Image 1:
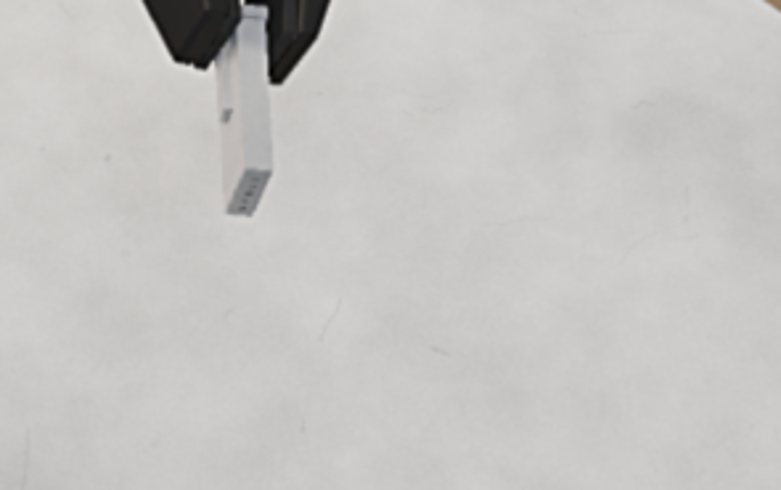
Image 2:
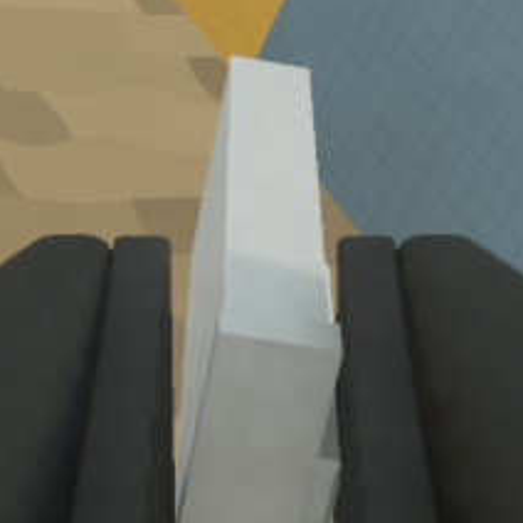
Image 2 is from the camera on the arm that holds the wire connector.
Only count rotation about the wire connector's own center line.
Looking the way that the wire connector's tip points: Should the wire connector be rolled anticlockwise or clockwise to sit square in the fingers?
Anticlockwise
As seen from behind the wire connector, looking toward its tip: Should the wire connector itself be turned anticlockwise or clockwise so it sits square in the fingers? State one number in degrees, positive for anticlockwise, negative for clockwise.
+10.7
